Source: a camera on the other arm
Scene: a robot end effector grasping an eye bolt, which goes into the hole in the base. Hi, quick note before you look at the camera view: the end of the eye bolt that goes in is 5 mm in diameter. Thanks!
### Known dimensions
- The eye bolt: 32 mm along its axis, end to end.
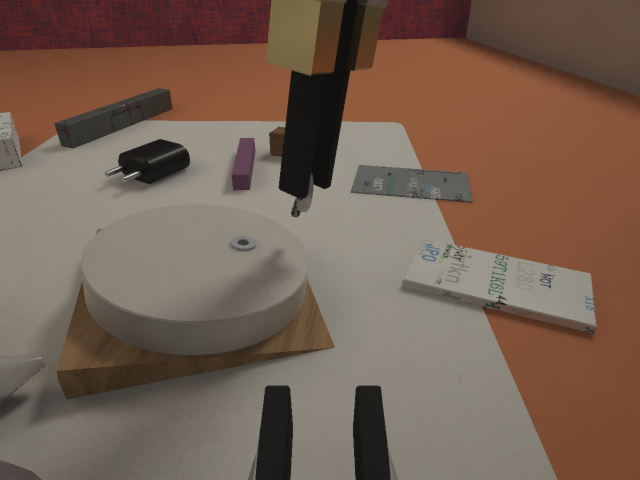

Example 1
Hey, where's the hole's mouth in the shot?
(243, 241)

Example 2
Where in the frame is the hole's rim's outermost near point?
(242, 244)

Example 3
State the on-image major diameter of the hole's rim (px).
11 px

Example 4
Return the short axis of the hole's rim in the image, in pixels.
6 px

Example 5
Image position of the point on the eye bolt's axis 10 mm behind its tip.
(299, 202)

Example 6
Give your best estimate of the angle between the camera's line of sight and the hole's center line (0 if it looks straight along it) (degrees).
59.7°

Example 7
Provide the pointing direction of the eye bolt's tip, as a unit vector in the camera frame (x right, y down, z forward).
[-0.27, 0.53, 0.80]

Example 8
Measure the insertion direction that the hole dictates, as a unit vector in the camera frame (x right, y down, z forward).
[-0.14, 0.86, 0.49]

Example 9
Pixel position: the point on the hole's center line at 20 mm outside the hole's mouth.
(245, 206)

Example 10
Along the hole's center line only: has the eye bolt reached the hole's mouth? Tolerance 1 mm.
No

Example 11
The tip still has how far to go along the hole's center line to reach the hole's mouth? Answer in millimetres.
15.3 mm

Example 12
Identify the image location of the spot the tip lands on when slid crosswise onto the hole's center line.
(245, 215)

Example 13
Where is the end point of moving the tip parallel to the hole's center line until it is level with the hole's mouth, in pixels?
(291, 239)

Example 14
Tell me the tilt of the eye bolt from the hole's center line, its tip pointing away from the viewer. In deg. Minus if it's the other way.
26.7

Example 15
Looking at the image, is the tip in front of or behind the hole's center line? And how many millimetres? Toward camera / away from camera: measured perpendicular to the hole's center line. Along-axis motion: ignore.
Behind, 7.4 mm

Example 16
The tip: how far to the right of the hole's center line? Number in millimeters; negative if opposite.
25.0

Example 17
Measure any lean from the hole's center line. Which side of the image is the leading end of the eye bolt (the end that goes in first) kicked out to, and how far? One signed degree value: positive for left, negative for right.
6.9°

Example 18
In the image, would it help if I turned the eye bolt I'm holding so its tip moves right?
Yes
